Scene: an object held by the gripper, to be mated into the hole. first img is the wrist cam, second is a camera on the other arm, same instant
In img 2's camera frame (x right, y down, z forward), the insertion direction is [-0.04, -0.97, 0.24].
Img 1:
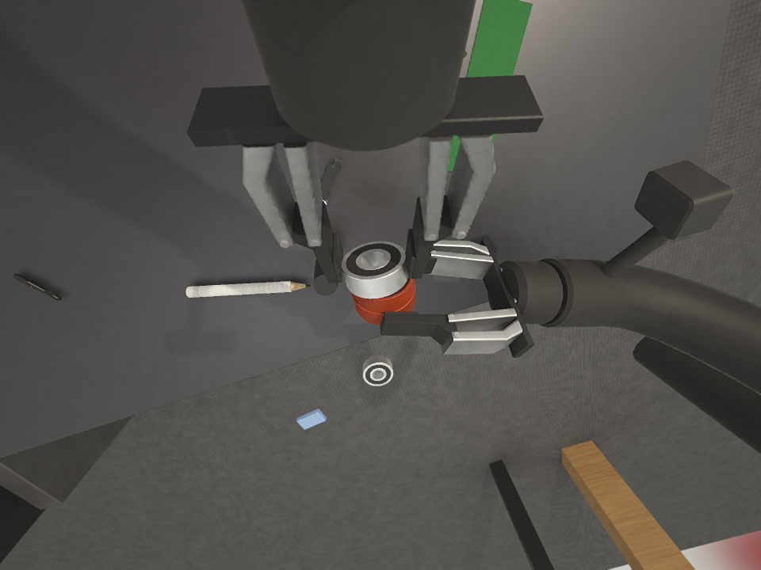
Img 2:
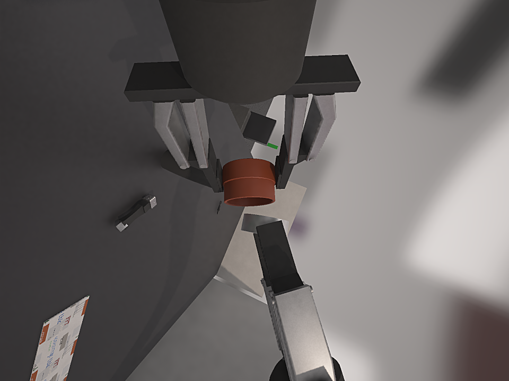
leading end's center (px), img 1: (376, 277)
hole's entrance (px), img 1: (381, 273)
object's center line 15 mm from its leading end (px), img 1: (373, 259)
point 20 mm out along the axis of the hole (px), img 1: (379, 256)
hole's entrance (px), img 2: (249, 202)
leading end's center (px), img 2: (266, 217)
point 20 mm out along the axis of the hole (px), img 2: (250, 223)
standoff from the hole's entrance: 15.3 mm
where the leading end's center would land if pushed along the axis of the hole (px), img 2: (265, 202)
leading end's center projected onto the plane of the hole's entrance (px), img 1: (378, 290)
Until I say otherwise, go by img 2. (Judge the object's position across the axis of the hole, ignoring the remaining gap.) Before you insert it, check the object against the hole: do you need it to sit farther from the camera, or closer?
Closer
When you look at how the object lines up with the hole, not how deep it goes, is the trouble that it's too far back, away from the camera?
Yes
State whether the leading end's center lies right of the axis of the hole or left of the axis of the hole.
right
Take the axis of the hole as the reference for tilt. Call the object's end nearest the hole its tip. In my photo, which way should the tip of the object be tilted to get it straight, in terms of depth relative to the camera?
Away from the camera
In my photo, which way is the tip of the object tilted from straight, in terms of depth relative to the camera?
Toward the camera
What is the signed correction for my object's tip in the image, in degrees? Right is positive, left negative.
-12°
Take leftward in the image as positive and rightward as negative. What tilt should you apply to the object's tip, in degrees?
12°
